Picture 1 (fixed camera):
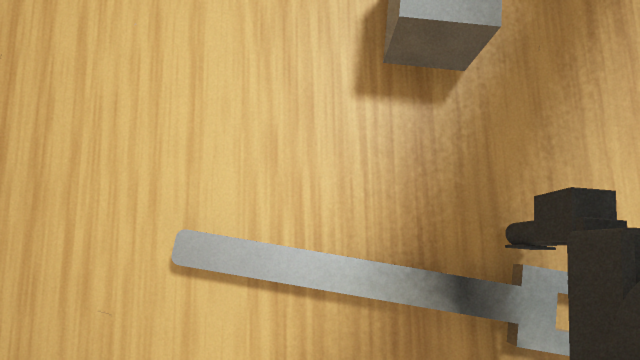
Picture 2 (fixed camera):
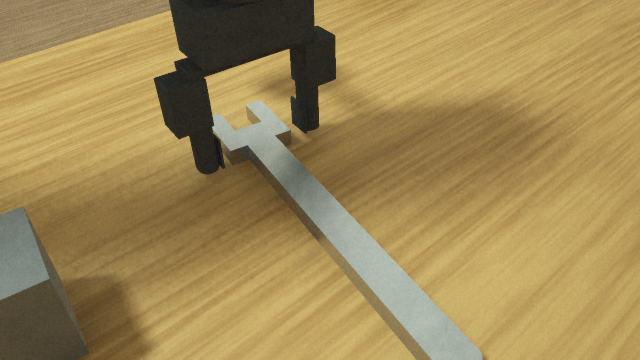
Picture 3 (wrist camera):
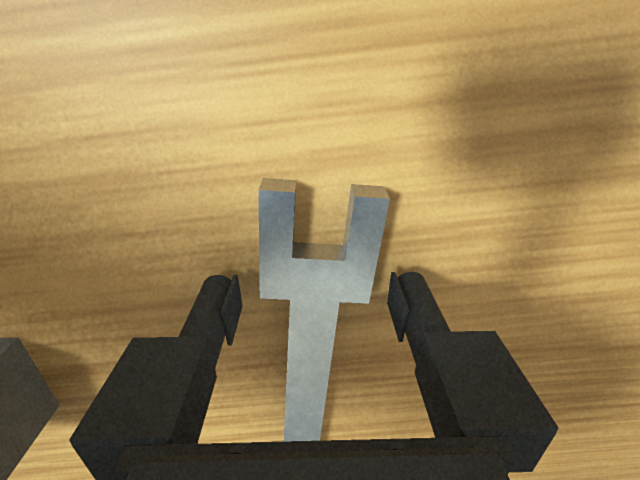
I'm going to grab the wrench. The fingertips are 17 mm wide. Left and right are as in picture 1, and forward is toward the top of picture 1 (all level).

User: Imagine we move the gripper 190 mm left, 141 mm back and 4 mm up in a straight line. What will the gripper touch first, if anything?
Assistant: The wrench
